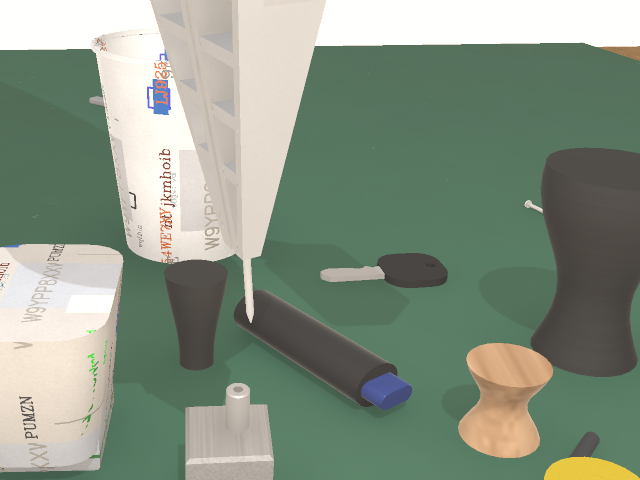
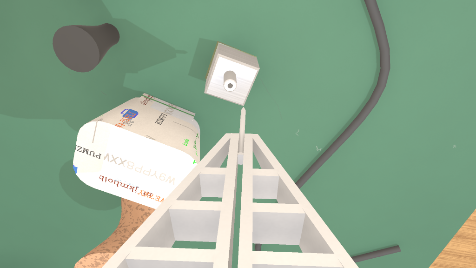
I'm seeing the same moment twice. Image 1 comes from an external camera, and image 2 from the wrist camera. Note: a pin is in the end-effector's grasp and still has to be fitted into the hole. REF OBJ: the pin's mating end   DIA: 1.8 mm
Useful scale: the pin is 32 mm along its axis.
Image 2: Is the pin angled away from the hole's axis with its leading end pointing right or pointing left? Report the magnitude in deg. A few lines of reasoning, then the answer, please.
Leading end at (243, 107)
30 mm back along its center line: (240, 156)
If it were straight, that would be at (248, 152)
The difference has a component of 8.0 px left
At about 3.3 px/mm, that's 8.0 / 3.3 = 2.4 mm
Its tail end leans asin(2.4 / 30) = 5° that way, so its leading end points right
So: 5° right
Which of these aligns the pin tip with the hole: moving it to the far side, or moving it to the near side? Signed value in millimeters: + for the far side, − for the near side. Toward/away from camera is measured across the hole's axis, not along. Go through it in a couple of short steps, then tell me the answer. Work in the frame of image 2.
Image 2: leading end at (243, 107), hole at (230, 85)
Image 1: leading end at (250, 322), hole at (238, 389)
Let g be the gap along the axis, d the offset away from image 2's camera, and s the offset to the right in image 2
s ≈ 5.0 mm
In image 2 it looks 8.4 mm out along the axis: 0.39 g + 0.92 d - 0.04 s = 8.4
In image 1 it looks 15.4 mm out along the axis: 0.79 g - 0.29 d - 0.55 s = 15.4
Solving: g = 22.9 mm, d = -0.3 mm
So: +0.3
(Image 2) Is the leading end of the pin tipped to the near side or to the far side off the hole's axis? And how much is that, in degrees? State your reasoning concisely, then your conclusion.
If it were straight, the pin would be seen about 27° from end-on
It's seen about 30° from end-on
Its tail end leans 30 - 27 = 3° to the far side, so its leading end points to the near side
So: 3° to the near side
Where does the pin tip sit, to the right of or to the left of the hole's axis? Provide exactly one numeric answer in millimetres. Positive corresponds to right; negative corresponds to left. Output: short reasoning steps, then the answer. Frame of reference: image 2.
Leading end at (243, 107), hole at (230, 85)
Gap along the axis ≈ 23.0 mm
Pushed straight in, it lands at (241, 84)
Its miss has a component of 11.0 px right
Scale that way ≈ 2.2 px/mm
Offset = 11.0 / 2.2 = 5.0 mm
So: +5.0
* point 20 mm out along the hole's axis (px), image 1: (239, 322)
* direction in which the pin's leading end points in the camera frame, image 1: [0.02, 0.90, 0.44]
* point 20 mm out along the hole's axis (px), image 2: (230, 105)
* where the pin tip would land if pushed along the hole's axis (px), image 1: (248, 400)
